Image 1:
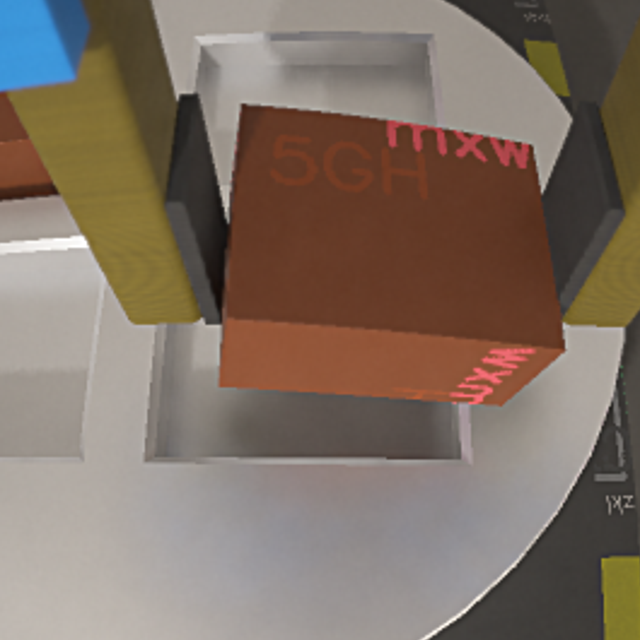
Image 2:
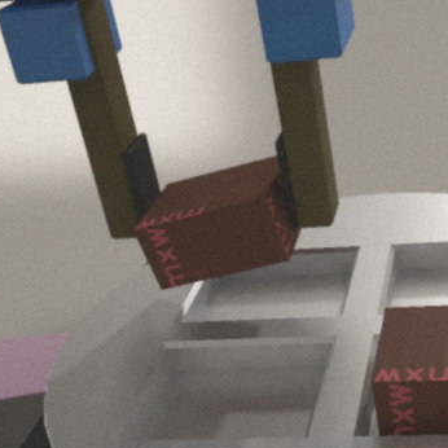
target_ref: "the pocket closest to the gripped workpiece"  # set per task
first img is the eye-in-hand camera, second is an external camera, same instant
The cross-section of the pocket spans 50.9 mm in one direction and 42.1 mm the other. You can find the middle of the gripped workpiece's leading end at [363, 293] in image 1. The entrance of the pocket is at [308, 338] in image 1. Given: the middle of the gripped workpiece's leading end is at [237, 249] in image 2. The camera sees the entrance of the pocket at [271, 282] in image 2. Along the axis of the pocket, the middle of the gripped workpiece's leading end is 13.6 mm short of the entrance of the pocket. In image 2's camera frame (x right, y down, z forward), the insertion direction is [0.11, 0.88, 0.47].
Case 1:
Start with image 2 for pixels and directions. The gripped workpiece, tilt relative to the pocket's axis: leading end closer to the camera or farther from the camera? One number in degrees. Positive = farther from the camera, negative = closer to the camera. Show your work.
If it were straight, the gripped workpiece would be seen about 64° from end-on
It's seen about 68° from end-on
Its tail end leans 68 - 64 = 4° farther from the camera, so its leading end points closer to the camera
So: -4
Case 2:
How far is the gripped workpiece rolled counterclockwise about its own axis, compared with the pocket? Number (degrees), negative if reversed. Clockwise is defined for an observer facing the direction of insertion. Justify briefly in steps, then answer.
Across its leading end, its midline runs from [177, 263] to [299, 234]
Matched to the pocket, that would run from [177, 263] to [299, 235]
So it's rolled about 1° counterclockwise
So: 1
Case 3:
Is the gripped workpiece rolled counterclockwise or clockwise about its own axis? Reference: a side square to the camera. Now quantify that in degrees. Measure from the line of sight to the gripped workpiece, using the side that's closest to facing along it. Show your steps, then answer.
Across its leading end, its midline runs from [177, 263] to [299, 234]
Square to the camera, that would run from [174, 275] to [299, 223]
So it's rolled about 23° clockwise
So: 23 degrees clockwise
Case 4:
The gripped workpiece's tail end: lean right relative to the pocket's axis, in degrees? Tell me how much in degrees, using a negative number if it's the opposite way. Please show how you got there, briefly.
Leading end at [237, 249]
20 mm back along its center line: [214, 195]
If it were straight, that would be at [225, 193]
The difference has a component of 11.4 px left
At about 3.23 px/mm, that's 11.4 / 3.23 = 3.5 mm
Its tail end leans asin(3.5 / 20) = 10° that way, so its leading end points right
So: -10
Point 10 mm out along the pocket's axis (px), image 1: [307, 311]
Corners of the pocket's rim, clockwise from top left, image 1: [173, 238], [449, 238], [462, 457], [152, 454]
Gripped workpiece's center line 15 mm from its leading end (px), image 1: [387, 243]
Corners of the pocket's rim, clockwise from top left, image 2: [214, 255], [355, 248], [338, 313], [179, 319]
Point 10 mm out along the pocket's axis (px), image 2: [266, 255]
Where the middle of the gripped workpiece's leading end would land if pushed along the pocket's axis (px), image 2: [245, 285]
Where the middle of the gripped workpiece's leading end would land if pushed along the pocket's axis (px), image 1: [360, 331]
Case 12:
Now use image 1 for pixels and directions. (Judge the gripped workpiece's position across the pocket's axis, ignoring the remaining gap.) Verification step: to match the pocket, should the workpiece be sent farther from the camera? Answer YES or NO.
NO
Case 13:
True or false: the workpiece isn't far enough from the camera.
False
